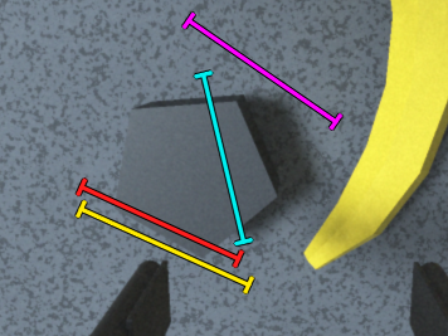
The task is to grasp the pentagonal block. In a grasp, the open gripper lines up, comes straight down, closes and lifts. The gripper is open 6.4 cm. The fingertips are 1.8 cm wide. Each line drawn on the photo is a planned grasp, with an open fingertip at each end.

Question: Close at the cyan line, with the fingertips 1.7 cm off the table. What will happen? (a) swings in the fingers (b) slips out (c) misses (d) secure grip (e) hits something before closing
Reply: d
